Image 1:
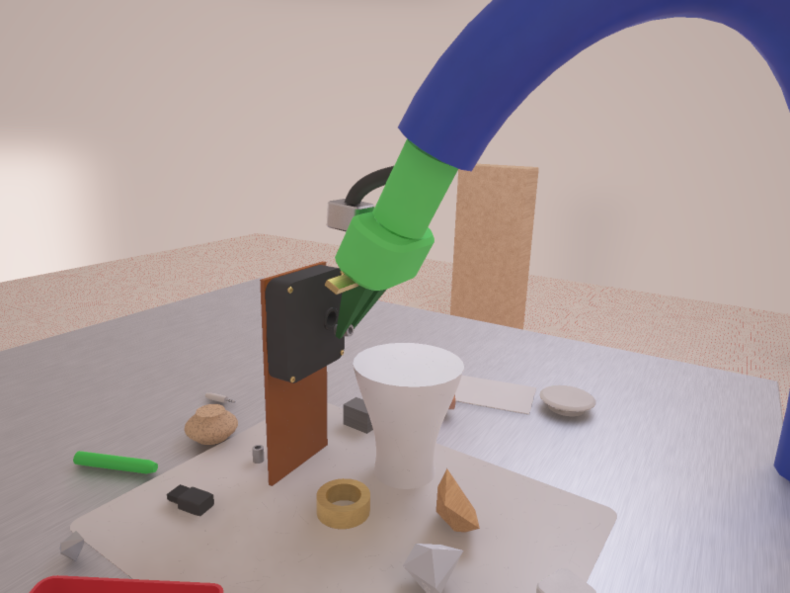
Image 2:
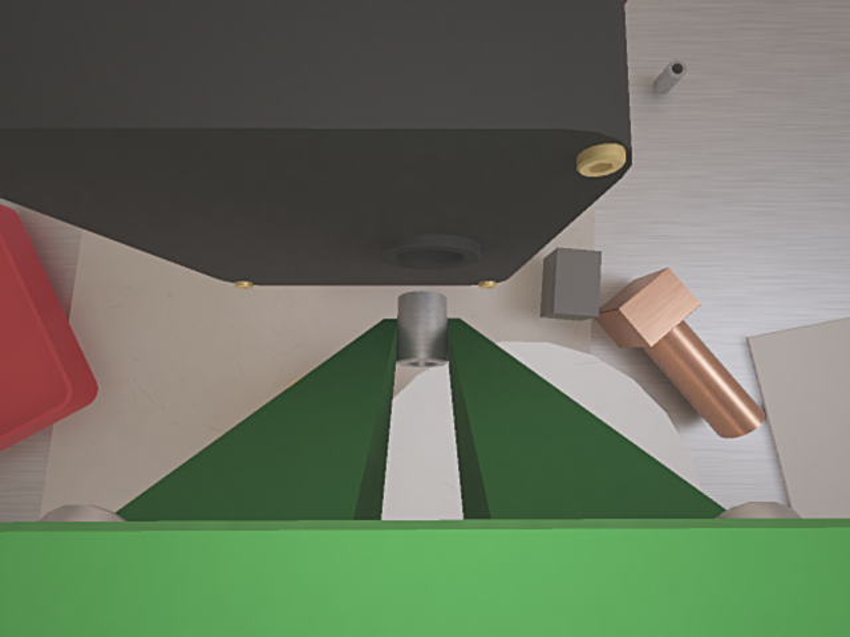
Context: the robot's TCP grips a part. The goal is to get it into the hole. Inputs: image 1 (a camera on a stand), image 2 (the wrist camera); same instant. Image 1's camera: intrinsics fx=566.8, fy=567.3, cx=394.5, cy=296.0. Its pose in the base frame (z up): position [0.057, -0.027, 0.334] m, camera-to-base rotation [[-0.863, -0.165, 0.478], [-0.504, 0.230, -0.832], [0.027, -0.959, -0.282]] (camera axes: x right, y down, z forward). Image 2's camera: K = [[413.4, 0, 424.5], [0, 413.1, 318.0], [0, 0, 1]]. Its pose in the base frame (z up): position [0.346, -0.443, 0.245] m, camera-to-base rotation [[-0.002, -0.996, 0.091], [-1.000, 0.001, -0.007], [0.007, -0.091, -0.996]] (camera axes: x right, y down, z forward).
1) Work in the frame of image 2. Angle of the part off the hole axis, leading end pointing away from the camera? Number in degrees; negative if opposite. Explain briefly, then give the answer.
If it were straight, the part would be seen about 82° from end-on
It's seen about 72° from end-on
Its back end leans 82 - 72 = 10° toward the camera, so its leading end points away from the camera
Answer: 10

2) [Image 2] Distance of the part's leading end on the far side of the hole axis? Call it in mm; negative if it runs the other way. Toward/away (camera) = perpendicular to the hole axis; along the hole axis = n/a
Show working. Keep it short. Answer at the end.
Image 2: leading end at (422, 298), hole at (429, 259)
Image 1: leading end at (337, 329), hole at (332, 319)
Let g be the gap along the axis, d the offset away from image 2's camera, and s the offset to the right in image 2
s ≈ -1.7 mm
In image 2 it looks 9.2 mm out along the axis: 0.97 g + 0.23 d = 9.2
In image 1 it looks 8.9 mm across the axis (down is positive): 0.92 d - 0.4 s = 8.9
Solving: g = 7.4 mm, d = 8.9 mm
Answer: 8.9
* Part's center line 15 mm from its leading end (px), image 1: (350, 330)
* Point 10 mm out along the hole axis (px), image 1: (340, 321)
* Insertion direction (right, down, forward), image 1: [-0.86, -0.16, 0.48]
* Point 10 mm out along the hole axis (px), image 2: (429, 305)
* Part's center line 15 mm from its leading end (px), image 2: (421, 362)
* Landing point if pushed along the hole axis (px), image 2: (422, 268)
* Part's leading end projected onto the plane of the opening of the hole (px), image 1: (331, 328)
